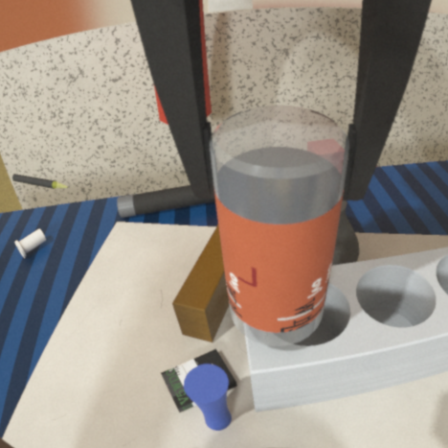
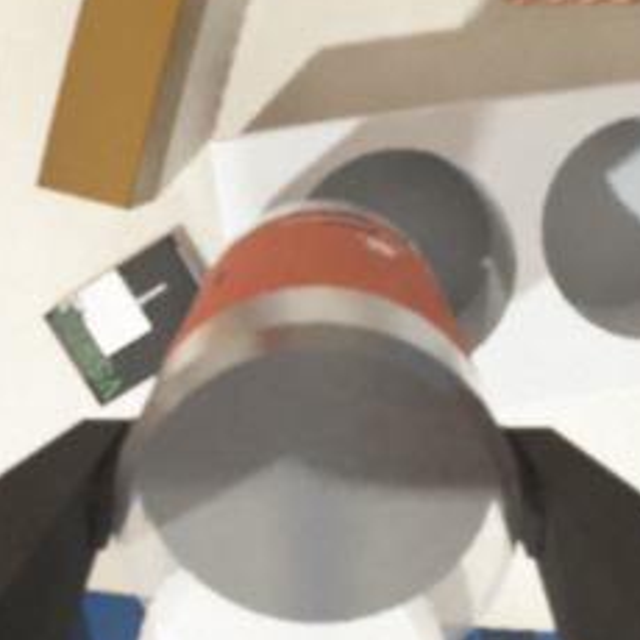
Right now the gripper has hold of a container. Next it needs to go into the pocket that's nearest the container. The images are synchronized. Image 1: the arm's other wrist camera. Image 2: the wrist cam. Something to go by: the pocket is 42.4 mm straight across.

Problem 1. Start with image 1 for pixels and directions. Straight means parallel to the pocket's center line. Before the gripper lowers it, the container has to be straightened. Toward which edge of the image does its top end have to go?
Left
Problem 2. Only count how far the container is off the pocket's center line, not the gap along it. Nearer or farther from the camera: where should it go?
farther
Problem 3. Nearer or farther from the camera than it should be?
nearer
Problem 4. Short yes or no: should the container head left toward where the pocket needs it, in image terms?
No
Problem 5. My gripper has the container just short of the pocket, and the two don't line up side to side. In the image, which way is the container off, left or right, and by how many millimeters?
Left, 13.9 mm
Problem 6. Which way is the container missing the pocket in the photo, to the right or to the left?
It's missing it to the left.
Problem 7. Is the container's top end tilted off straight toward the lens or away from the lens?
Toward the lens, 4 degrees.
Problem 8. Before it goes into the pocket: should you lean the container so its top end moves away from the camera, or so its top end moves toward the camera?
away
